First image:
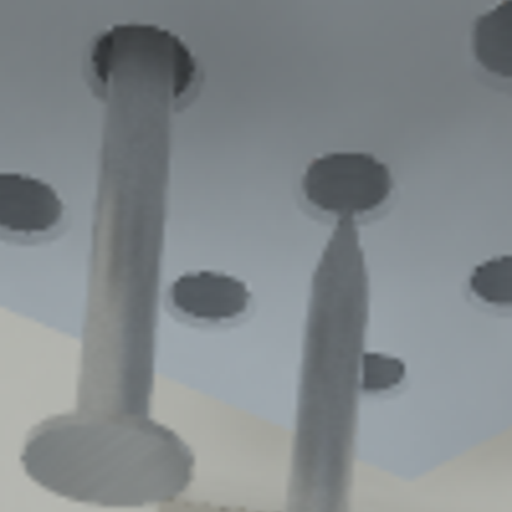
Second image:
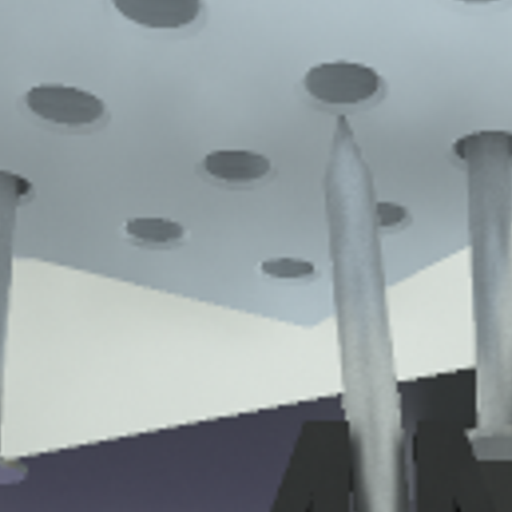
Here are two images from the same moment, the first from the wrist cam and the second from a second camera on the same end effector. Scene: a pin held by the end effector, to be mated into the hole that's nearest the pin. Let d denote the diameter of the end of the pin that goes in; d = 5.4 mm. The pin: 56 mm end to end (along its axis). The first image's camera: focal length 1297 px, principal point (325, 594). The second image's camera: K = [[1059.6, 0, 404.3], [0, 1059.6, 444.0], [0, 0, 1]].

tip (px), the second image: (341, 116)
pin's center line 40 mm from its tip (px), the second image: (378, 472)
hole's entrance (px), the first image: (346, 191)
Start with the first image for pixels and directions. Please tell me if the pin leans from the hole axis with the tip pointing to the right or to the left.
right
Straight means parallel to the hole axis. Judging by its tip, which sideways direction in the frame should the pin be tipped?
Left
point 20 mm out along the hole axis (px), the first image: (346, 377)
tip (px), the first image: (347, 210)
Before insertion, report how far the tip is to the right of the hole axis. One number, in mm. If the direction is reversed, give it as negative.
0.1
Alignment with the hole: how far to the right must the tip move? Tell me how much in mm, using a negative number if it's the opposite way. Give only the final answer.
-0.1
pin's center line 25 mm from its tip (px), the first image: (322, 459)
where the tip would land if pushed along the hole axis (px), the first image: (347, 186)
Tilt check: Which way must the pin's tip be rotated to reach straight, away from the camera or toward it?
The tip must be rotated 3° away from the camera.
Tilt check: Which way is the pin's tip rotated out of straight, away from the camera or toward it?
The tip is rotated 3° toward the camera.
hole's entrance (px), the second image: (341, 89)
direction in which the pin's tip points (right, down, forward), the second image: [-0.11, -0.95, 0.30]
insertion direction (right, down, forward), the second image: [-0.03, -0.97, 0.25]
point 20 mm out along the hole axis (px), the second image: (343, 261)
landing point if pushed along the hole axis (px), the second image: (341, 93)
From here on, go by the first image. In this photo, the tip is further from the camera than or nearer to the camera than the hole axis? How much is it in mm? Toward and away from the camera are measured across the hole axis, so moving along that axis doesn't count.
nearer, 0.7 mm
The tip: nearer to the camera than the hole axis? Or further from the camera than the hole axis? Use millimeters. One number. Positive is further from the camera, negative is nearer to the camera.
-0.7
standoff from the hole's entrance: 2.8 mm
